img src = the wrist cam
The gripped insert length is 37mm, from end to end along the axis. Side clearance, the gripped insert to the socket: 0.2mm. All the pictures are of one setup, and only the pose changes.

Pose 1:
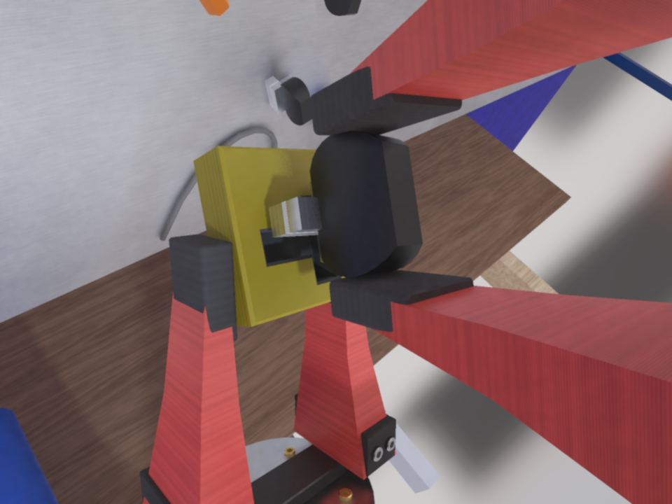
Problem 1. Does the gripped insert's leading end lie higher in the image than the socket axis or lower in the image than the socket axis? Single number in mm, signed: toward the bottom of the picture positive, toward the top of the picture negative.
-5.6
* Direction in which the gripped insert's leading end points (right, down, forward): [-0.68, 0.13, 0.73]
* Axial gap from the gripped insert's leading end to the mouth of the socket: 3.1 mm

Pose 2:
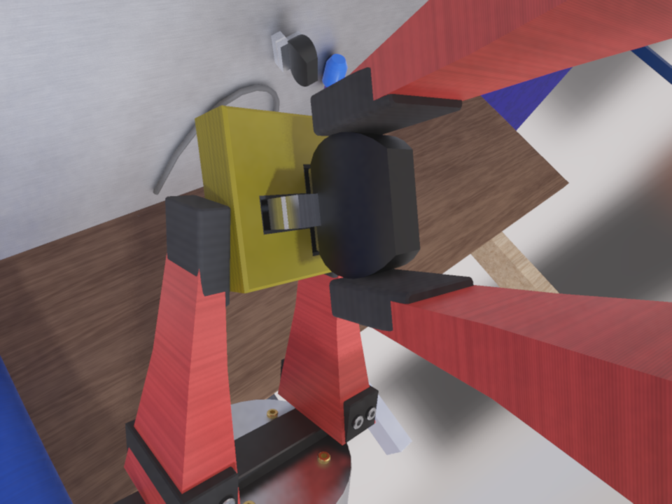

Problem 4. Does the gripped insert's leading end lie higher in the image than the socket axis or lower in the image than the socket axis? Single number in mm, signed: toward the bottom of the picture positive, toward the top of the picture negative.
0.0
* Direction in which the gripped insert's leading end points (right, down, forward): [-0.70, -0.01, 0.71]
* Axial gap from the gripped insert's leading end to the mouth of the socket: 1.1 mm
